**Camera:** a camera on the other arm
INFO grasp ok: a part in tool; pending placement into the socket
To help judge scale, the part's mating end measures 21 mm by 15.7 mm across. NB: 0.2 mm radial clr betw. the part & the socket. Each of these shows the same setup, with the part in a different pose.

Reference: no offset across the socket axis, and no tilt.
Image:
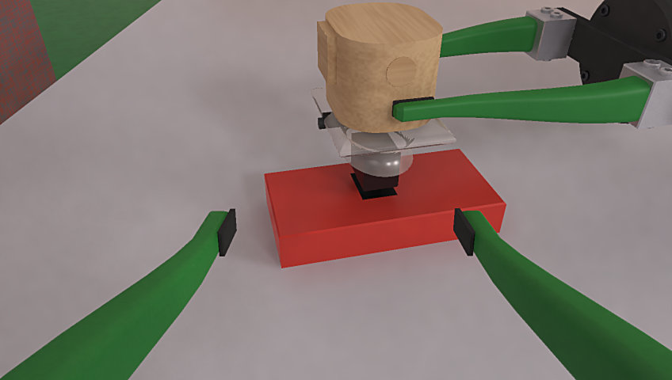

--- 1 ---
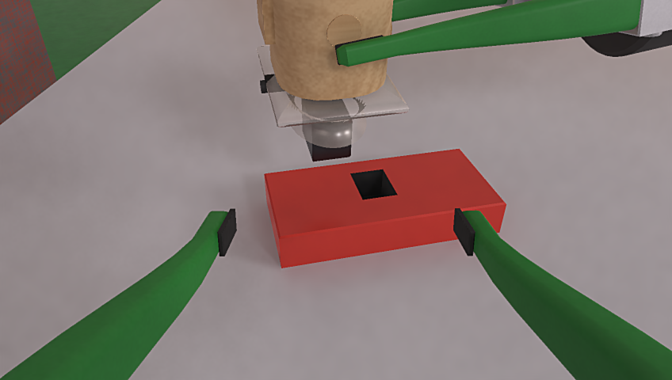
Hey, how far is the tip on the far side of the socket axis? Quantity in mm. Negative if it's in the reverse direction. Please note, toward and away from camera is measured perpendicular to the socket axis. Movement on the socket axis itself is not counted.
-8.5
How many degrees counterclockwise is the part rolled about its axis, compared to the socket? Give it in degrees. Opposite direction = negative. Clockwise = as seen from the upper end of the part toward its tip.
0

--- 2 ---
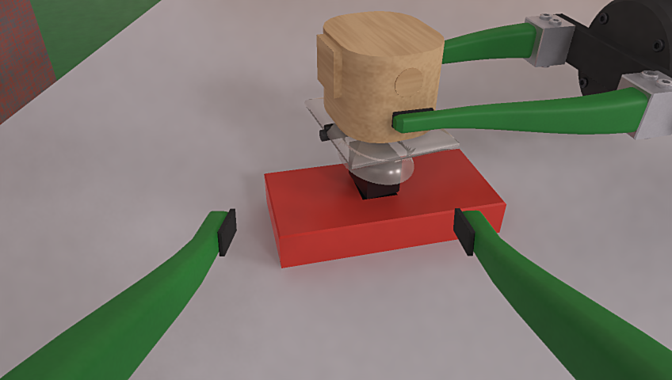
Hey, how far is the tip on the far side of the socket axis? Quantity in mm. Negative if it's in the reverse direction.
0.0
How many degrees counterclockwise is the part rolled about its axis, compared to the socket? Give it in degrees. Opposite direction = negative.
7

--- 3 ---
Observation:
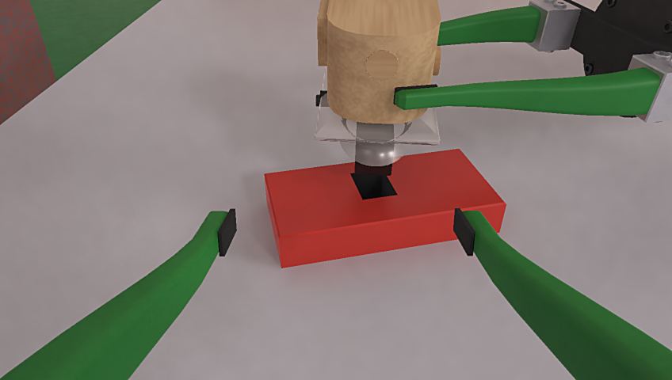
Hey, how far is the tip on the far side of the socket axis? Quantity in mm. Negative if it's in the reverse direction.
1.9
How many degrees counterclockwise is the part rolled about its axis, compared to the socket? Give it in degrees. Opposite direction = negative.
-17

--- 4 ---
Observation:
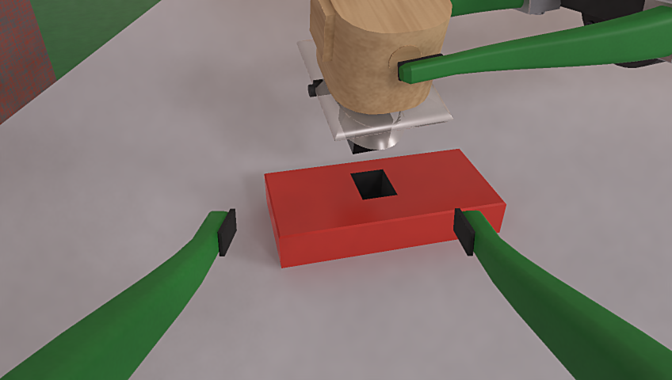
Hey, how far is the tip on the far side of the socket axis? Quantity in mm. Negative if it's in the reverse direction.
5.4
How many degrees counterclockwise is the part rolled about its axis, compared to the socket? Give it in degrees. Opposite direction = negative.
3

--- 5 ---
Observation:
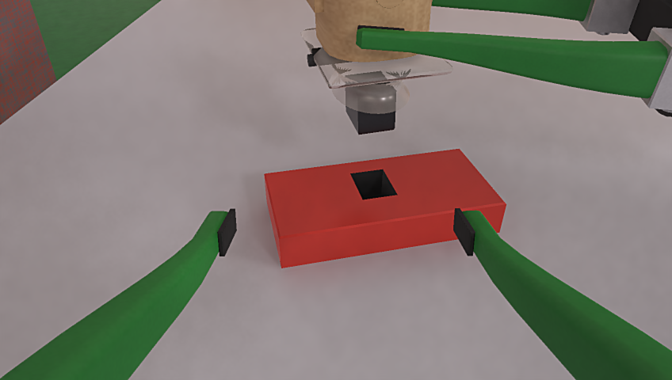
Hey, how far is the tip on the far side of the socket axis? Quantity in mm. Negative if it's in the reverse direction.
3.8
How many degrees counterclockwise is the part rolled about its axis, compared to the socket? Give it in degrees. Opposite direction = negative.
-1

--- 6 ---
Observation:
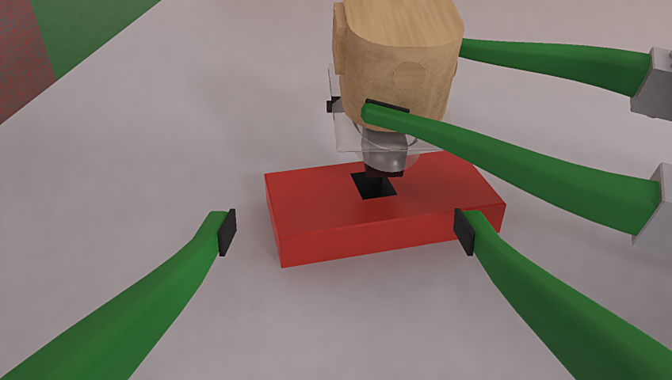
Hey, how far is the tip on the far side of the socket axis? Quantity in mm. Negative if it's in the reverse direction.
-0.1
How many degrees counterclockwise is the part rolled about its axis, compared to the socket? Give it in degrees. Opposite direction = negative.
-9

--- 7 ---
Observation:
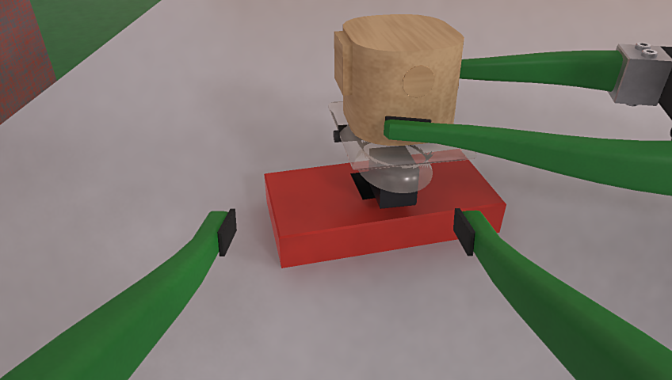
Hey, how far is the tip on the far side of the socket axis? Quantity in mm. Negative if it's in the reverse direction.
-11.7
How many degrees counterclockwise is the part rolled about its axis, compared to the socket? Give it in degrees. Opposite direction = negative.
-4
